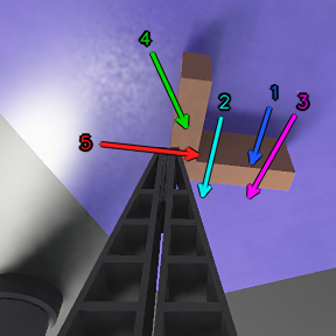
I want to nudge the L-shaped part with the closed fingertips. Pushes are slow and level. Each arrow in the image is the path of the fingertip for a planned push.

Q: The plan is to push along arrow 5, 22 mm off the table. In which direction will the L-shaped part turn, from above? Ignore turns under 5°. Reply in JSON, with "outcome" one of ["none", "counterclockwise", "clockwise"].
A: {"outcome": "counterclockwise"}

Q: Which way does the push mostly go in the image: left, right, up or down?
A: right

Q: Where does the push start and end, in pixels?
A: From (101, 144) to (196, 154)
